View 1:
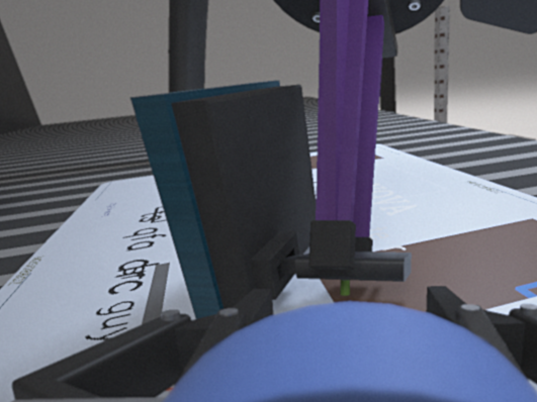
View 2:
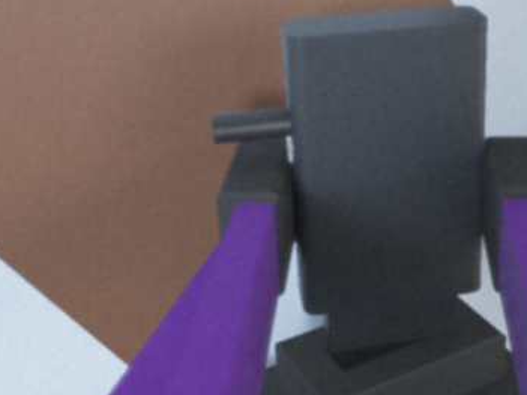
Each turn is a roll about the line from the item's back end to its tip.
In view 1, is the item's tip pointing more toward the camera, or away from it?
Away
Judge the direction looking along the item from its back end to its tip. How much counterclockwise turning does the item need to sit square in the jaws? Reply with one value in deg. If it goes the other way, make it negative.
-12.7
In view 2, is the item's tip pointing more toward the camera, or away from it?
Away
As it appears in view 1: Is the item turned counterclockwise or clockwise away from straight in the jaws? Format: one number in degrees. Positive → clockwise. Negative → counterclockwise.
-12.7
